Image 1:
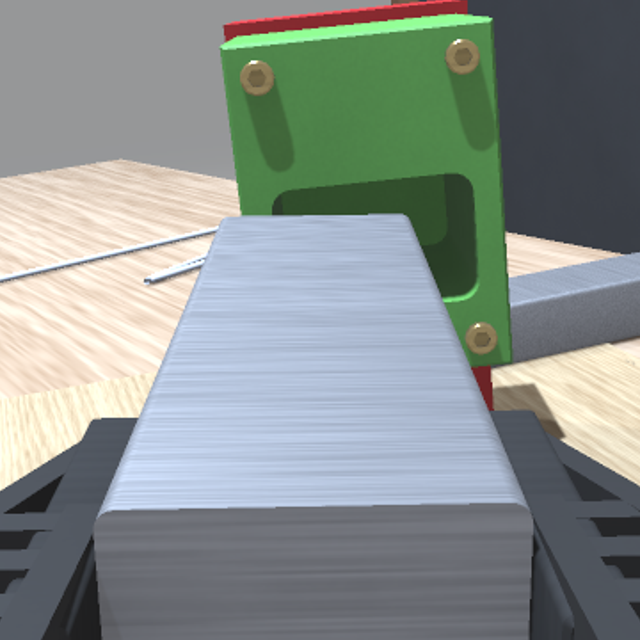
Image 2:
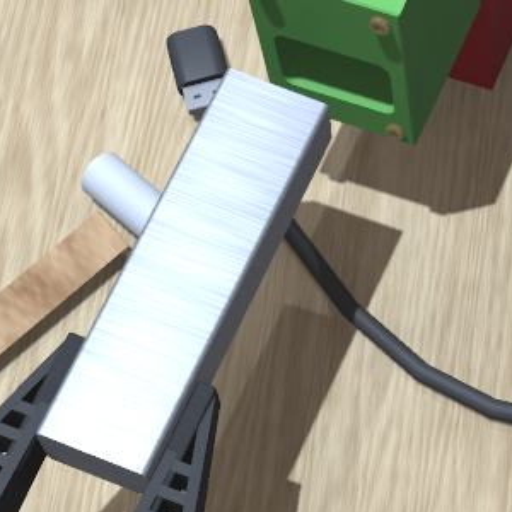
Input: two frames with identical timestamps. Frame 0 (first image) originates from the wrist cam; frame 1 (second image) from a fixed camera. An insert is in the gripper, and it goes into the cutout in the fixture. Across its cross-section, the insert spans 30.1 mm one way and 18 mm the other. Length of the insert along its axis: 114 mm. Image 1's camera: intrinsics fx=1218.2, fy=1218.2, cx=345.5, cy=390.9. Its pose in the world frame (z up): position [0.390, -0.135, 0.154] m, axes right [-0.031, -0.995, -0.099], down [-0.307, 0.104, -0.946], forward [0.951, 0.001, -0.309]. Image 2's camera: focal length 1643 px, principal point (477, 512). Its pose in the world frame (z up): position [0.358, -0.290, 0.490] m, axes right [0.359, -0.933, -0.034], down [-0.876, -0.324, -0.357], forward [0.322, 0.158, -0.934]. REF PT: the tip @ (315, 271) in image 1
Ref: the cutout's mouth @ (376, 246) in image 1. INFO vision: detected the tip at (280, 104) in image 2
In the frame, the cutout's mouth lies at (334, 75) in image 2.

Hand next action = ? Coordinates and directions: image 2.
Turn the insert 5 degrees anticlockwise, as seen from its tail end. Shift the insert 9.7 mm to the right and 4.2 mm nearer to the camera. Then guide it straight in.
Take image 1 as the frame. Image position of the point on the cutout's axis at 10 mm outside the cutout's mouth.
(380, 258)
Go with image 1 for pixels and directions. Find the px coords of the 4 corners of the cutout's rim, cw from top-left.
(269, 192), (472, 170), (480, 298), (284, 319)
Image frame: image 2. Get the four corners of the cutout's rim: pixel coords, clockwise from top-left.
(272, 32), (388, 68), (395, 116), (283, 81)
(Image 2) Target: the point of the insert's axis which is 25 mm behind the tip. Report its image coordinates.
(242, 178)
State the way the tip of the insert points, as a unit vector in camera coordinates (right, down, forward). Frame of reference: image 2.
[0.37, -0.87, 0.32]
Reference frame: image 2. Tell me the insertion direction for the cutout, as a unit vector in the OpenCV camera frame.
[0.36, -0.88, 0.32]
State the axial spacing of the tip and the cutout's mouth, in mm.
13.7 mm
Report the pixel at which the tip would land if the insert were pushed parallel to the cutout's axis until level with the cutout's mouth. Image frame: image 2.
(299, 65)
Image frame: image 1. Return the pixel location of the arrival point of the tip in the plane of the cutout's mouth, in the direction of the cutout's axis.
(315, 254)
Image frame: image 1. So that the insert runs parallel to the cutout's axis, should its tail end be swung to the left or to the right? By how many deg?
0 degrees
